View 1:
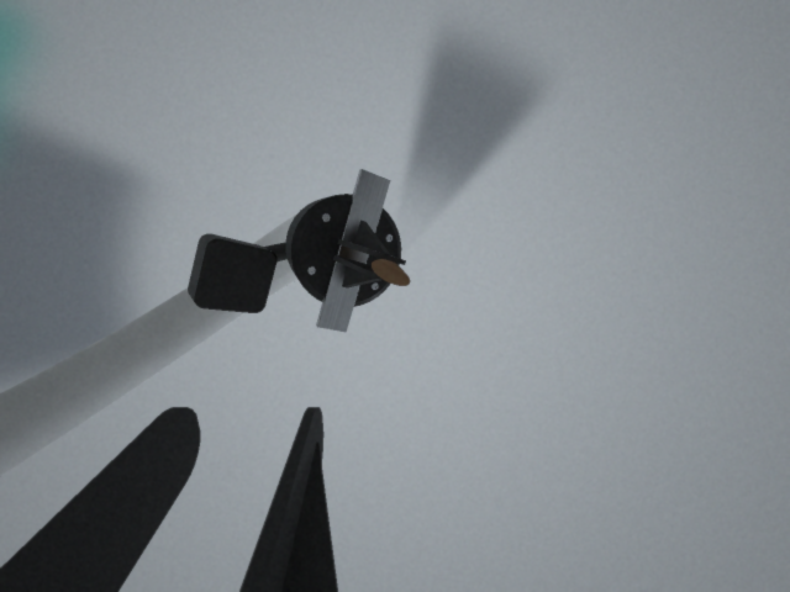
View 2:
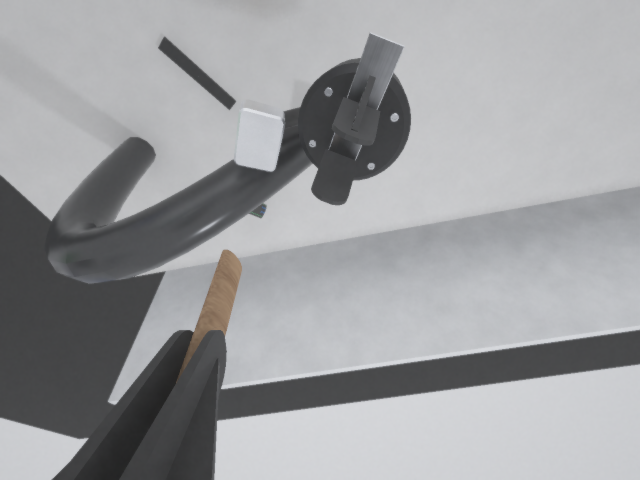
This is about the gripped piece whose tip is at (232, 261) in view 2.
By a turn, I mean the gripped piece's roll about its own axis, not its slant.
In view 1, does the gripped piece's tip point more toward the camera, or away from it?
toward

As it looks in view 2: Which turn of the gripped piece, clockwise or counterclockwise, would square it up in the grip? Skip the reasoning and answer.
clockwise
